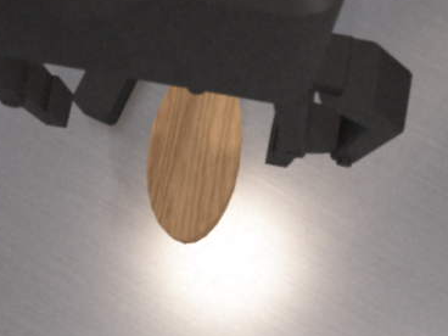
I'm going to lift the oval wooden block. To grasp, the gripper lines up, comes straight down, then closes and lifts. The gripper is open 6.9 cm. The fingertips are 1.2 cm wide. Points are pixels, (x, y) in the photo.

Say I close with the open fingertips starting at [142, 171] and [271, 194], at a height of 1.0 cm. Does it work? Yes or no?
Yes
